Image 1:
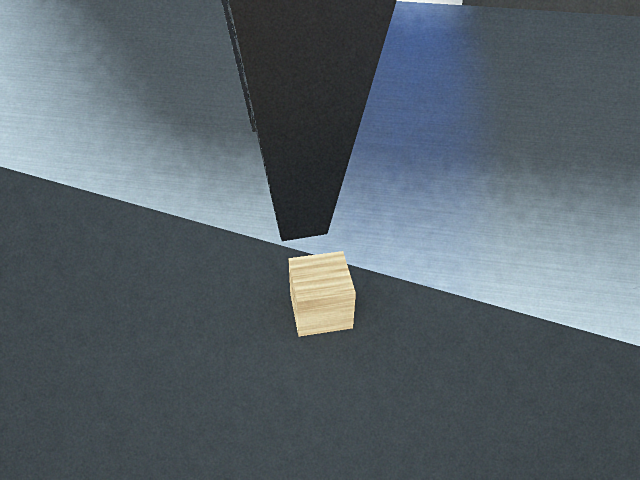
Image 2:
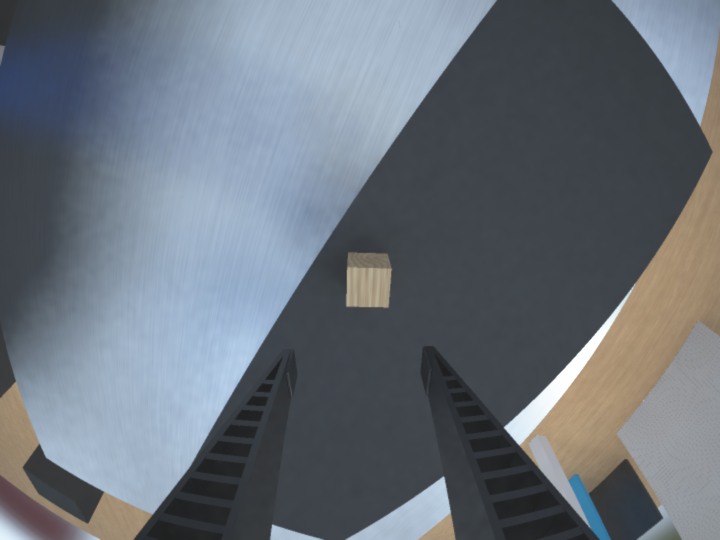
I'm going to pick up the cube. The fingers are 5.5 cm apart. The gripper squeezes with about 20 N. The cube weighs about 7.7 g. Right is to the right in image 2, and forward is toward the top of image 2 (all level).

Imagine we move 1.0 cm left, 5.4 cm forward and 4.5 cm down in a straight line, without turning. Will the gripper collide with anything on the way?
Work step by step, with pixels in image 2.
Path of the gripper's tip: [358, 361] to [336, 214]
Height above the table: 7.3 cm to 2.8 cm
Nothing is in the way.
Answer: No
